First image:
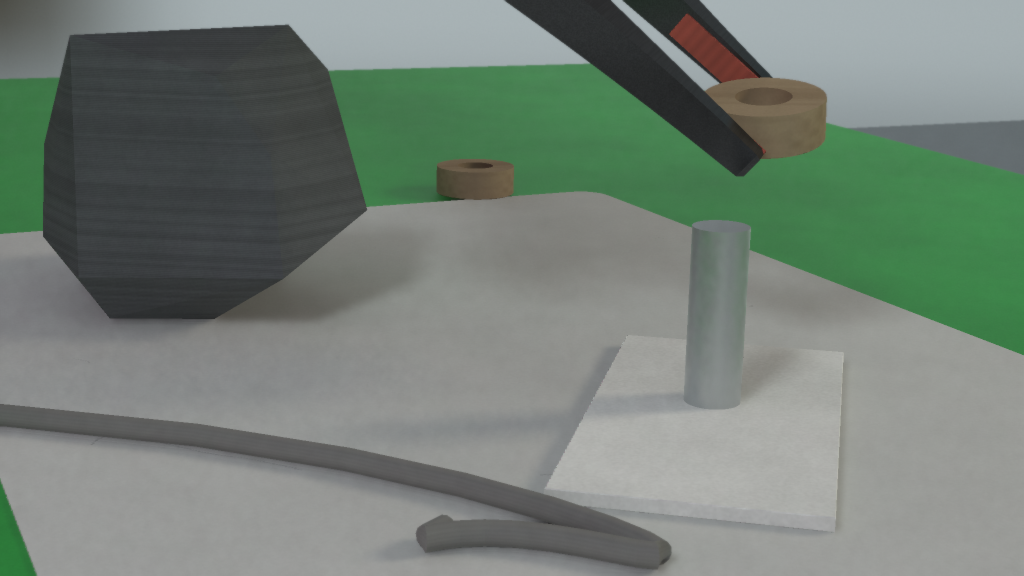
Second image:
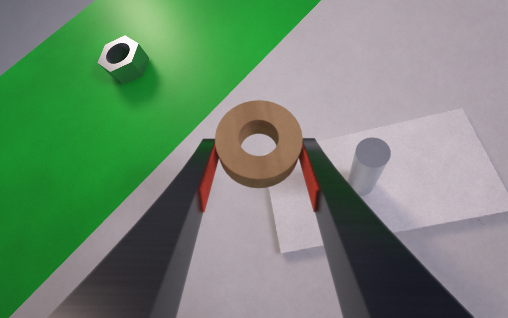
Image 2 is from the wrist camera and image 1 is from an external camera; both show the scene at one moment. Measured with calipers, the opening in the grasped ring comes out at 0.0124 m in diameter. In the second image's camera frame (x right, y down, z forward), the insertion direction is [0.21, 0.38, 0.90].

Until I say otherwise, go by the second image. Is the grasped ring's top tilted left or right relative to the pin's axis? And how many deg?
Right, 11°

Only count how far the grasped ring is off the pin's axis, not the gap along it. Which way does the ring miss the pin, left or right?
left

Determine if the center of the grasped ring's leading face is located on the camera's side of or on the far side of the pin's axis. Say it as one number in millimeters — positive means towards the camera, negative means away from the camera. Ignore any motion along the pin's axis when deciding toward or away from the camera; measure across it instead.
2.8

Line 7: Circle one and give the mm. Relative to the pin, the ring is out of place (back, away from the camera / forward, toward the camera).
Forward, toward the camera, 2.8 mm
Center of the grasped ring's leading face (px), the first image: x=762, y=137
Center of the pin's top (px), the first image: x=721, y=226
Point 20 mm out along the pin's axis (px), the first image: x=726, y=126
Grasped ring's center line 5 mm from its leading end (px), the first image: x=763, y=116
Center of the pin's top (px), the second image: x=372, y=152
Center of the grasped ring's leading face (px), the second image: x=258, y=150
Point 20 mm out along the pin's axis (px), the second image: x=383, y=124
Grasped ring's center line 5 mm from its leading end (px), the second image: x=258, y=143
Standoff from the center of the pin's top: 12.2 mm
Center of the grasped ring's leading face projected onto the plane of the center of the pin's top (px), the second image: x=265, y=163
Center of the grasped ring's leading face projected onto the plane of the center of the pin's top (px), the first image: x=759, y=192

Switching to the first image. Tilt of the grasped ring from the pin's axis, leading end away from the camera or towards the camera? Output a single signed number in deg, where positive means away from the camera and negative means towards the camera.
11

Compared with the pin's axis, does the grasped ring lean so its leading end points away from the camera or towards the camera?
Away
